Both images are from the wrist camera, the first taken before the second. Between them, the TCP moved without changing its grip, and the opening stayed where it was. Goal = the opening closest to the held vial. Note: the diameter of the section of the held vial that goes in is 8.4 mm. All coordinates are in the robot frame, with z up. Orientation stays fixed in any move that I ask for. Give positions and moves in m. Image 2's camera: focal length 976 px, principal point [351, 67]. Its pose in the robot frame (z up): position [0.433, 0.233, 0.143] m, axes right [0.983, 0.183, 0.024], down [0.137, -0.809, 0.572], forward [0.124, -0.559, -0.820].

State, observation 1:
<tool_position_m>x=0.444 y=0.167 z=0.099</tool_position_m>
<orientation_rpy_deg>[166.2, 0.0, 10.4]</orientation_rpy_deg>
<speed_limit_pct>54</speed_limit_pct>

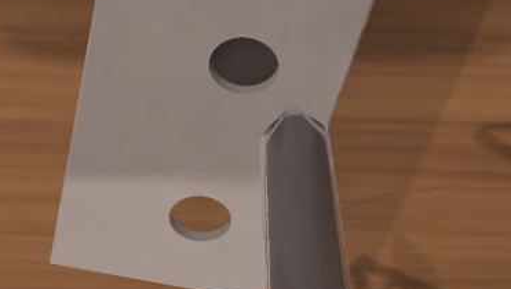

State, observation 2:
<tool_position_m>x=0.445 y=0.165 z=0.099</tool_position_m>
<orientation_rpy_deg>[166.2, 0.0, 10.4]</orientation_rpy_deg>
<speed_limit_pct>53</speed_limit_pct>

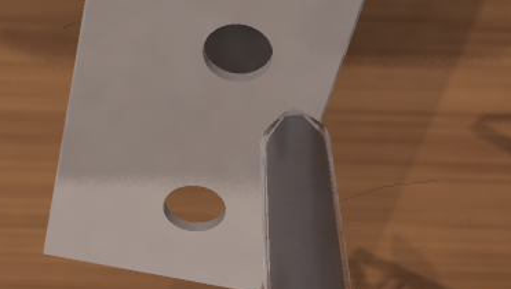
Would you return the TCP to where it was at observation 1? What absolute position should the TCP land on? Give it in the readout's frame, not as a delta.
x=0.444 y=0.167 z=0.099
